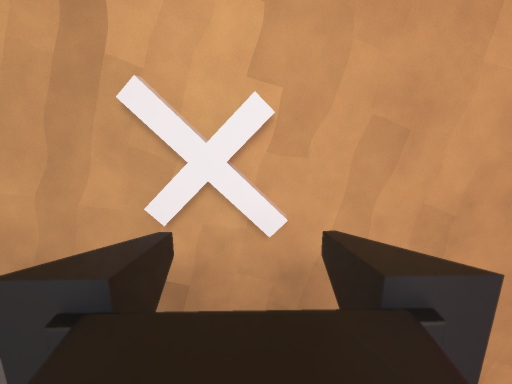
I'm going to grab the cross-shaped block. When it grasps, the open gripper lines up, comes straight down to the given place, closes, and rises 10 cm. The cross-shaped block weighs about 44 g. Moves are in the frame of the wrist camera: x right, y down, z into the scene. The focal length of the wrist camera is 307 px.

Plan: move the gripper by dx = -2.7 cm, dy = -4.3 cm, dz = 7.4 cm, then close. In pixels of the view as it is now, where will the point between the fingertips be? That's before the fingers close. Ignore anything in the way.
(211, 161)

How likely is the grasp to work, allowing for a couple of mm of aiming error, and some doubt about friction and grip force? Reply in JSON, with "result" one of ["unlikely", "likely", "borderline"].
{"result": "likely"}
